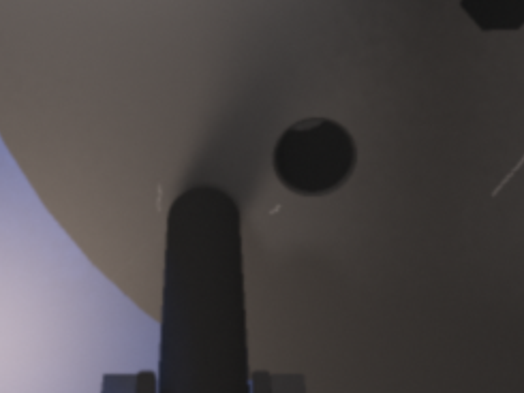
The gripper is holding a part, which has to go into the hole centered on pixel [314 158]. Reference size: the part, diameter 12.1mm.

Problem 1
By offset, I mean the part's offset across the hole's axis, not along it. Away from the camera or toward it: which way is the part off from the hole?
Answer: away
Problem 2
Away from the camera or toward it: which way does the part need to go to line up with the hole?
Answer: toward
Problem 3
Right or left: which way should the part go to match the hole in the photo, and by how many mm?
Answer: Right, 19 mm
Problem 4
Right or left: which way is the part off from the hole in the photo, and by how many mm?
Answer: Left, 19 mm
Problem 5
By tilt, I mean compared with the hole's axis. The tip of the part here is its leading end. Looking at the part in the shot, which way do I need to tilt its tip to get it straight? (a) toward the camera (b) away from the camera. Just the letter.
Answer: b
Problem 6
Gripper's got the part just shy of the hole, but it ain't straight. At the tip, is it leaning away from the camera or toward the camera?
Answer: Toward
